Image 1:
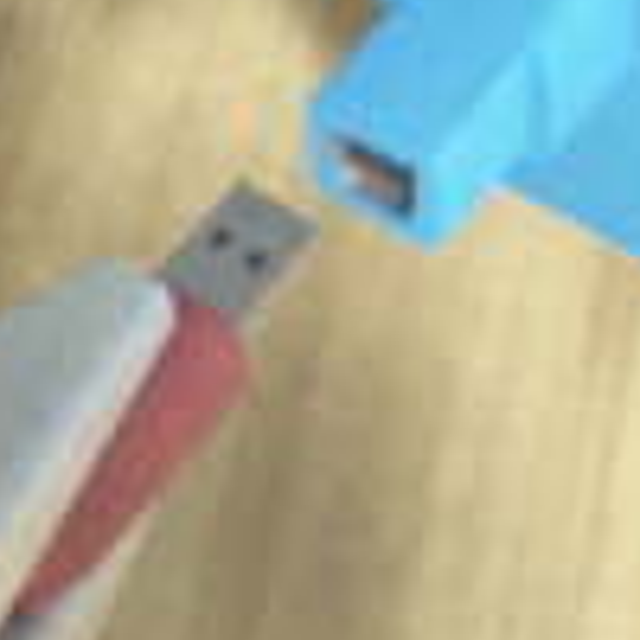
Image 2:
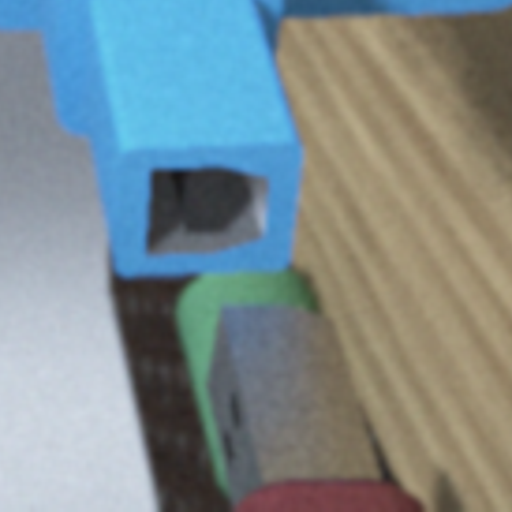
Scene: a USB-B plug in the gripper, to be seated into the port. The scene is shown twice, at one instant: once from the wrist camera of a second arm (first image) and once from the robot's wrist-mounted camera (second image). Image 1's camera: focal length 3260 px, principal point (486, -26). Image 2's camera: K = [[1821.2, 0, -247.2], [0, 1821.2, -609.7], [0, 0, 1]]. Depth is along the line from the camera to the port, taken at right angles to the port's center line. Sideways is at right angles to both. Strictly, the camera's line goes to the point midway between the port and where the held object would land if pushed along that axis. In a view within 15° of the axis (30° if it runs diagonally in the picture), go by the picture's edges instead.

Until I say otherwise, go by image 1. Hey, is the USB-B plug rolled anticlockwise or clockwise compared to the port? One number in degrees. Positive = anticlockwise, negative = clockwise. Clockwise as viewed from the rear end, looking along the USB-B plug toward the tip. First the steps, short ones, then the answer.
Across its tip, its midline runs from (242, 204) to (323, 252)
Matched to the port, that would run from (242, 206) to (323, 250)
So it's rolled about 3° clockwise
Final answer: -3
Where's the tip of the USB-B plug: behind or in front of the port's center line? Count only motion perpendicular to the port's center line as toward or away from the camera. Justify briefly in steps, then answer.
Image 1: tip at (282, 228), port at (373, 177)
Image 2: tip at (269, 342), port at (207, 210)
Let g be the gap along the axis, d the offset away from image 1's camera, and s the offset to the right in image 1
s ≈ -2.8 mm
In image 1 it looks 7.8 mm out along the axis: 0.88 g + 0.48 d = 7.8
In image 2 it looks 1.8 mm across the axis (right is positive): 0.78 d + 0.63 s = 1.8
Solving: g = 6.4 mm, d = 4.6 mm
Final answer: behind
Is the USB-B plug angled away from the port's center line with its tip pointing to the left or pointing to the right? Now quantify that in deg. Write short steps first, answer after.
Tip at (282, 228)
10 mm back along its center line: (206, 313)
If it were straight, that would be at (206, 314)
The difference has a component of 1.1 px to the left
At about 12.84 px/mm, that's 1.1 / 12.84 = 0.1 mm
Its rear end leans asin(0.1 / 10) = 1° that way, so its tip points to the right
Final answer: 1 deg right
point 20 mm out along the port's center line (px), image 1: (221, 351)
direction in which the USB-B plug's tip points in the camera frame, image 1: [0.56, -0.62, 0.54]
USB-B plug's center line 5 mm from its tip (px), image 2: (289, 418)
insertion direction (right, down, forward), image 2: [0.00, -0.47, 0.88]
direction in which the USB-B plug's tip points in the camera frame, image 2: [0.01, -0.47, 0.88]
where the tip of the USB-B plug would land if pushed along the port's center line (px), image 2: (245, 254)
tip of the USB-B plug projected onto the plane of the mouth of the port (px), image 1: (329, 175)
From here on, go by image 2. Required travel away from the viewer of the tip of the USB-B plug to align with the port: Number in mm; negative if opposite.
-5.0
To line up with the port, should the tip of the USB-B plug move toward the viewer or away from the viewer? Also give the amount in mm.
5.0 mm toward
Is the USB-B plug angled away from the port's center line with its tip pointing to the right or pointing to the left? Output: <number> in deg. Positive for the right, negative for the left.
0
